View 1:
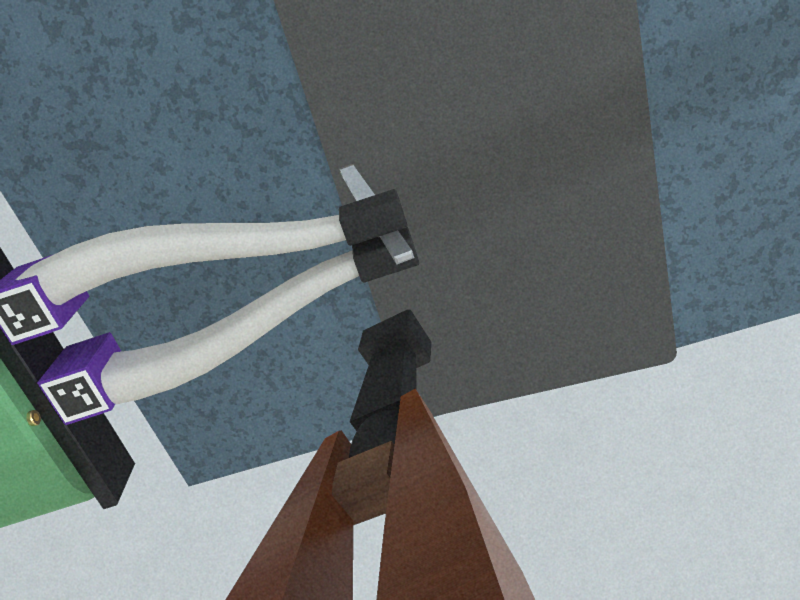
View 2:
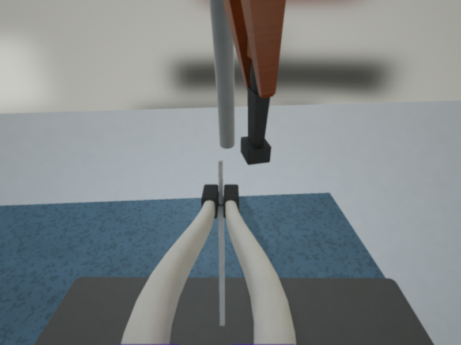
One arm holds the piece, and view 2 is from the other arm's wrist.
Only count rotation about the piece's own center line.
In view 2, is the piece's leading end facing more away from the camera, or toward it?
Away
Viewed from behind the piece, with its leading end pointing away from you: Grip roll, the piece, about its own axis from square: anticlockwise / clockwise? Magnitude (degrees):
1° clockwise
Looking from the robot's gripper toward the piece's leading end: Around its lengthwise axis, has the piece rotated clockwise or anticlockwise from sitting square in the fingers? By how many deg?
1° clockwise
